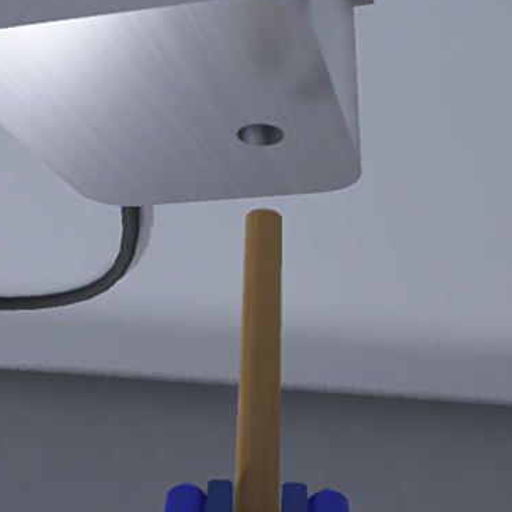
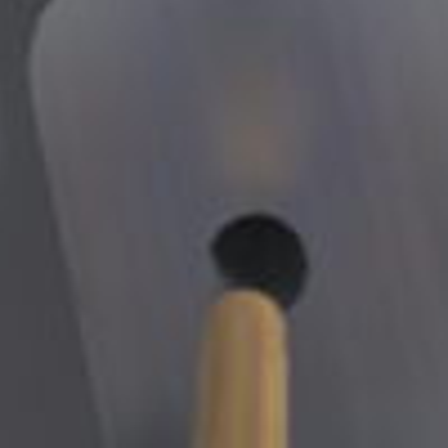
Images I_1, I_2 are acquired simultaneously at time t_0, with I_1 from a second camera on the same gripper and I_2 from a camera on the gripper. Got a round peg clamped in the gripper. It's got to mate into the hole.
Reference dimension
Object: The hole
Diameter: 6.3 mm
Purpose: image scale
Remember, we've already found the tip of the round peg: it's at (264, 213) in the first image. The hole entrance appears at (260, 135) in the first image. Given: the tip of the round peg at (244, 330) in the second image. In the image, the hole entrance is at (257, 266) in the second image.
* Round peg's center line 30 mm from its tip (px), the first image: (257, 492)
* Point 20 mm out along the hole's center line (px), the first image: (255, 287)
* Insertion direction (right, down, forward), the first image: [0.03, -0.84, 0.54]
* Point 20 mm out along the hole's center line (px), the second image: (256, 396)
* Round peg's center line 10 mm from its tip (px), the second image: (241, 402)
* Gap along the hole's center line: 10.9 mm
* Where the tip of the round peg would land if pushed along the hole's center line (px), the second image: (245, 265)
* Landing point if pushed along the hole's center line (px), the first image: (266, 135)
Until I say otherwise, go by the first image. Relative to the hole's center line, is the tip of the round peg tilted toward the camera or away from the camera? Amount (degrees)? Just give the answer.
0°
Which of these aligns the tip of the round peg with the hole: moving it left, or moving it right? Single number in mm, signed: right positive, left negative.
-0.7
